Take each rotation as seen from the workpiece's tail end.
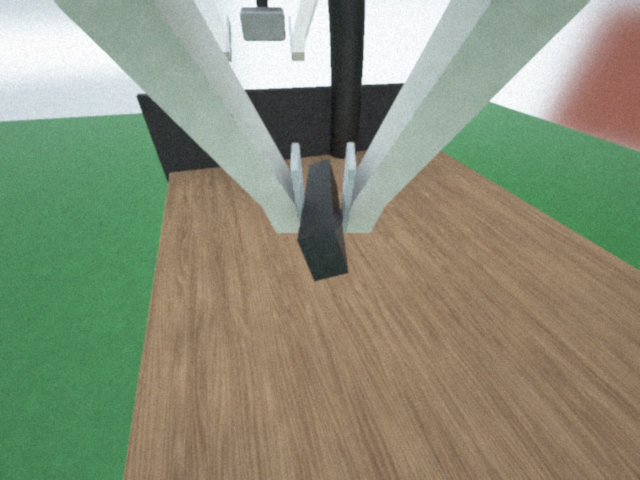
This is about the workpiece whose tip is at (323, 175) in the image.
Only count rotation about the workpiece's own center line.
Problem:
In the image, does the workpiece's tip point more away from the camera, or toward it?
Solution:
away

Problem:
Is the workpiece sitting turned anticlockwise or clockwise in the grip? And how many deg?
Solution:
17° anticlockwise

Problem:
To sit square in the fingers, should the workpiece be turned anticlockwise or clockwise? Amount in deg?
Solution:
17° clockwise
